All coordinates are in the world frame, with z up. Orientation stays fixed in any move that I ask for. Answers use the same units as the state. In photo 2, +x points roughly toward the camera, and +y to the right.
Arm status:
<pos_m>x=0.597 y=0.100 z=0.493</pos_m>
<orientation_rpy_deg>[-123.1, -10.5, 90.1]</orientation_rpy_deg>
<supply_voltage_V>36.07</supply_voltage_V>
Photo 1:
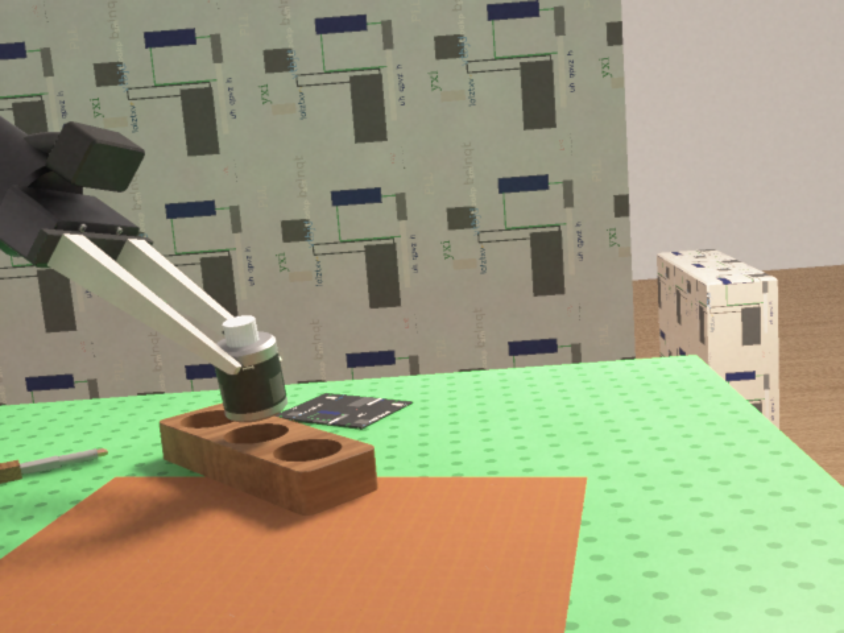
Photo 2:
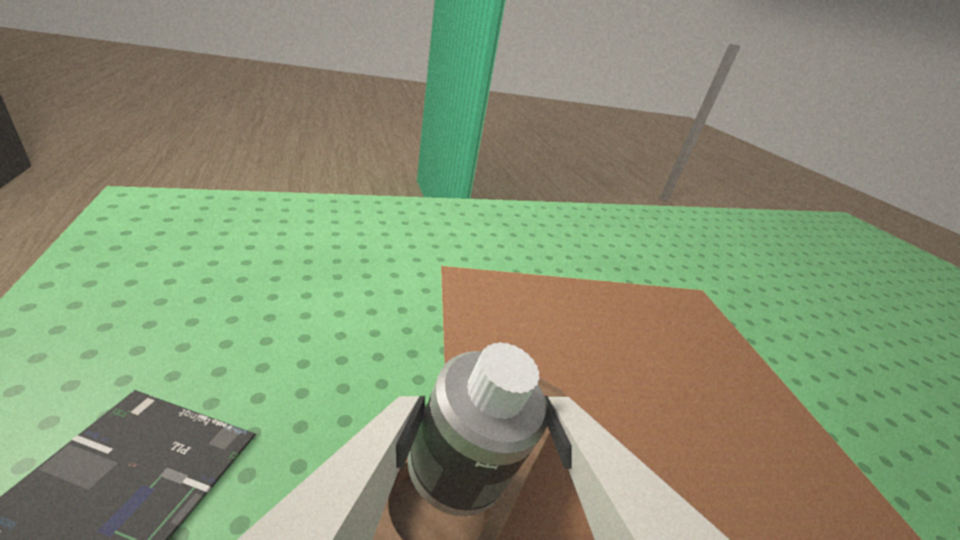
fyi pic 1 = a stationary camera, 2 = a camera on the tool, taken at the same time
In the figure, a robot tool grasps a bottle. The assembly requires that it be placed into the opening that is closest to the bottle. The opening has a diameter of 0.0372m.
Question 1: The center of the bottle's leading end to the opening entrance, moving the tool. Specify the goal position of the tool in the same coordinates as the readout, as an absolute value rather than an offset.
x=0.601 y=0.096 z=0.478
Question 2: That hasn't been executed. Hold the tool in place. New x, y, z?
x=0.597 y=0.100 z=0.493
